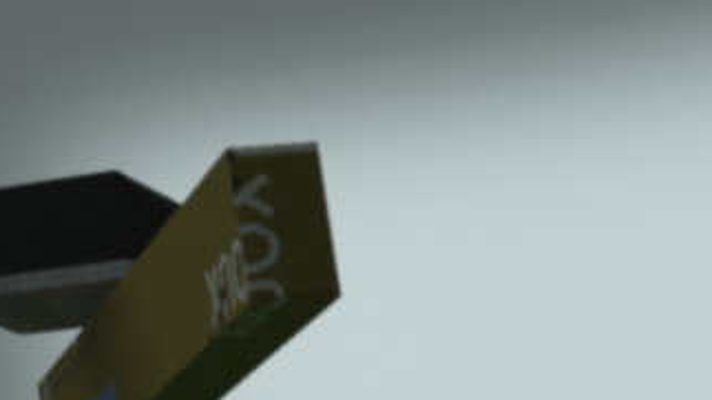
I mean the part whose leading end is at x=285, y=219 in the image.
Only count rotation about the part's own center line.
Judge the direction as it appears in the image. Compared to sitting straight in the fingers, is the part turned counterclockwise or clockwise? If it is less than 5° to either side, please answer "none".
Counterclockwise
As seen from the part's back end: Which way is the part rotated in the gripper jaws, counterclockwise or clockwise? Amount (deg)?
Clockwise, 8°
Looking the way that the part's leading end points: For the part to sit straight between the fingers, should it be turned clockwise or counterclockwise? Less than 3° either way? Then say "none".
Counterclockwise
